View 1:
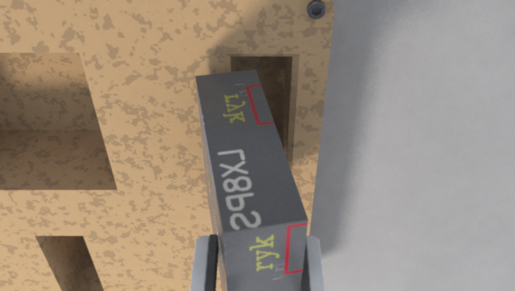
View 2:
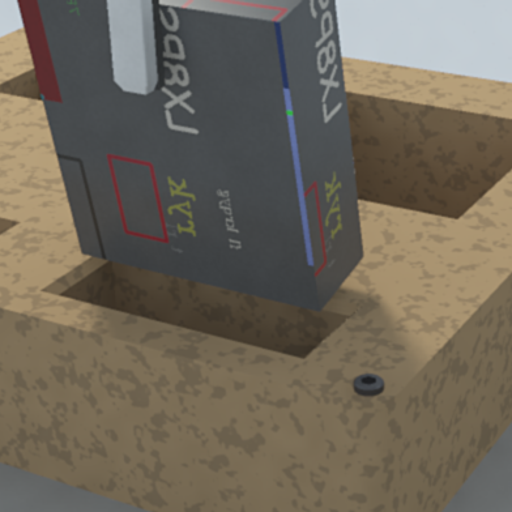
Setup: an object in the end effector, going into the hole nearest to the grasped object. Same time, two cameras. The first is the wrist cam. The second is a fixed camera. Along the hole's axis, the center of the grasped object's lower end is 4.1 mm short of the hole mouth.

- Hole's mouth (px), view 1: (261, 129)
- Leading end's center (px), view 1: (229, 140)
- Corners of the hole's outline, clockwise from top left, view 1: (229, 59), (292, 59), (285, 185), (235, 185)
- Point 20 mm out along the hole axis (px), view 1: (261, 169)
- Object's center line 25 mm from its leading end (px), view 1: (241, 192)
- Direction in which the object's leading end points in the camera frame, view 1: [-0.19, -0.65, 0.73]
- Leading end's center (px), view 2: (220, 255)
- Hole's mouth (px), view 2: (199, 297)
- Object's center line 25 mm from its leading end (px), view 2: (201, 153)
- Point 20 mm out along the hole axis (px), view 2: (193, 207)
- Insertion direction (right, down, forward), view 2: [0.02, 0.88, 0.47]
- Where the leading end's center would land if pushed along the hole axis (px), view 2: (221, 273)
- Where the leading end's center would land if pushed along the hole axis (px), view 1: (229, 133)
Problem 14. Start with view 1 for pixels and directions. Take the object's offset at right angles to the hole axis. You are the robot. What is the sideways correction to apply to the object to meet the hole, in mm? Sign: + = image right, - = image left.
+11.1 mm
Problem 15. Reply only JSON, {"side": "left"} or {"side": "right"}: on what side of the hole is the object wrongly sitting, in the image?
{"side": "left"}
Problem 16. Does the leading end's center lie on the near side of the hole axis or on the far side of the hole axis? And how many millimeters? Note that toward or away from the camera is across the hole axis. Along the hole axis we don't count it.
Far side, 2.2 mm
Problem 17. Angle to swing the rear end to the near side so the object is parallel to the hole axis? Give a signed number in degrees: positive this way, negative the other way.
-1
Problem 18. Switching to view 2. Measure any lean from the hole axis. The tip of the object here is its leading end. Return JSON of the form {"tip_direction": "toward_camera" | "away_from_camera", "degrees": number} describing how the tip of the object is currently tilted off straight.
{"tip_direction": "away_from_camera", "degrees": 9}
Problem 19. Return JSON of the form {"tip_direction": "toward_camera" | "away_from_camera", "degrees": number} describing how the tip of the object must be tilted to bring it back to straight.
{"tip_direction": "toward_camera", "degrees": 9}
